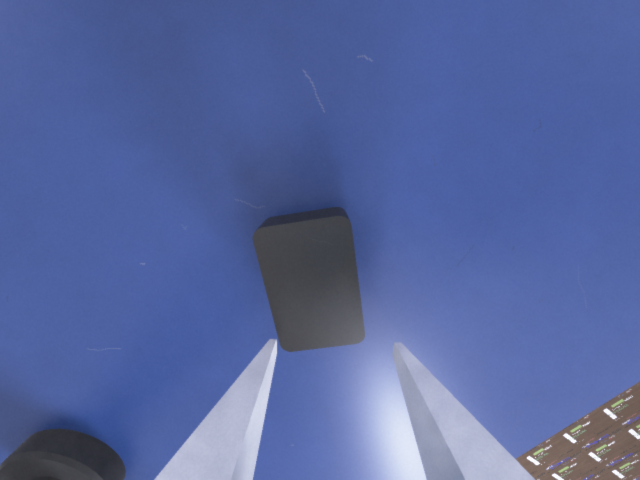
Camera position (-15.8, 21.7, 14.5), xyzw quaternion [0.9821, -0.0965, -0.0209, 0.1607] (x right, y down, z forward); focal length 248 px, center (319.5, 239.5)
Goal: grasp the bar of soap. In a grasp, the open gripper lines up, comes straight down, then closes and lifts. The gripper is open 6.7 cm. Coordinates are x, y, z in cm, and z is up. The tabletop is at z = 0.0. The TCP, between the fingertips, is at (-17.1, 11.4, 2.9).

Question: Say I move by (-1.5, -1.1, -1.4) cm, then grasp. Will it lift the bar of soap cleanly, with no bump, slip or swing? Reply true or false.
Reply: false

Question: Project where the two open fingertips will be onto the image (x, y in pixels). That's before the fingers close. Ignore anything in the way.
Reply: (262, 346) and (366, 349)
